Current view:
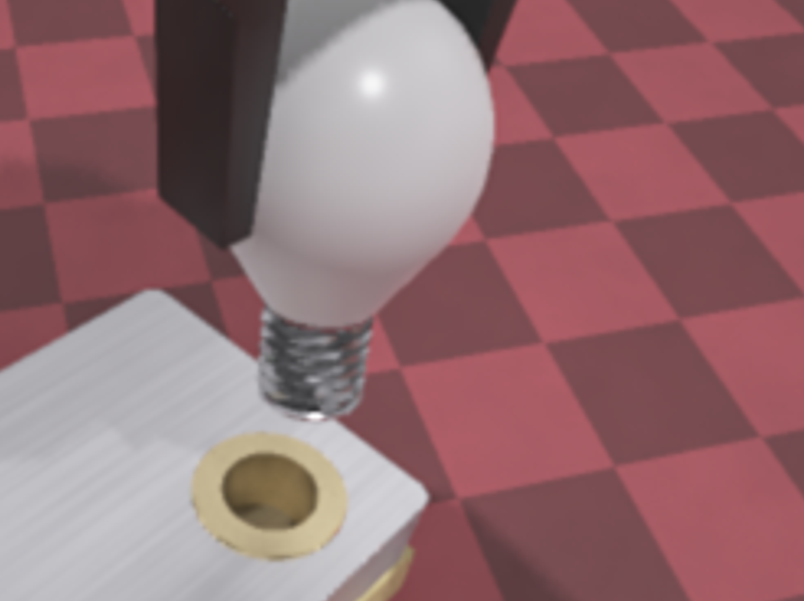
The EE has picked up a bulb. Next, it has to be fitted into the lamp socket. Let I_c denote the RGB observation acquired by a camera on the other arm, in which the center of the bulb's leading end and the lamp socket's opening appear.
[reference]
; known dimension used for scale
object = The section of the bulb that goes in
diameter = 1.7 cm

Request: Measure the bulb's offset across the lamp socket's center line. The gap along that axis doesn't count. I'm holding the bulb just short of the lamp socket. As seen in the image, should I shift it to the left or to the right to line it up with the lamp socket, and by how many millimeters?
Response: To the left, 2.6 mm
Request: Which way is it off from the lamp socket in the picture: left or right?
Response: Right
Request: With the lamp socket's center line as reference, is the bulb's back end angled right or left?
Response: Left
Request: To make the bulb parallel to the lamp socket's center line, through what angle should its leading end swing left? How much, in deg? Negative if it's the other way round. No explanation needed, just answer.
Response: 5
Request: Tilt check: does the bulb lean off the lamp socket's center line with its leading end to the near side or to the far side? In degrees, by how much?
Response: Near side, 11°
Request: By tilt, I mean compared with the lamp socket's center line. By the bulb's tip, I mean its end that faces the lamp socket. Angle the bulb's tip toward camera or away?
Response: away
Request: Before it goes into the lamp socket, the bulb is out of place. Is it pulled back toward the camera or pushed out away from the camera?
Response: Pulled back
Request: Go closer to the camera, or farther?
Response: Farther.
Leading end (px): (308, 392)
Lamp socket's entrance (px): (270, 490)
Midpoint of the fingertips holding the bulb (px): (324, 158)
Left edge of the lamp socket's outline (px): (222, 479)
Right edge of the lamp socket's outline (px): (318, 501)
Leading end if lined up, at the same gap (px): (294, 381)
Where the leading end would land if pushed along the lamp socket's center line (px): (282, 501)
